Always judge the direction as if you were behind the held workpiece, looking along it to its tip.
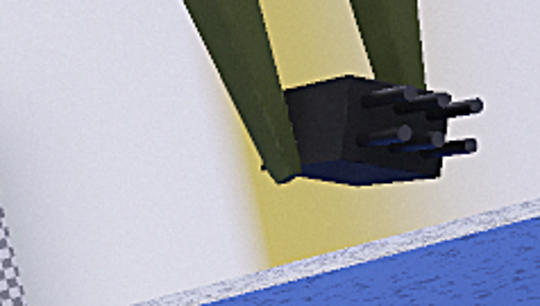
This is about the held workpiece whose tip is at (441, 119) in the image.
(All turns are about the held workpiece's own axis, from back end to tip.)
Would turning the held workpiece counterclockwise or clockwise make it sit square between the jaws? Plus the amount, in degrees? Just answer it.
19° clockwise
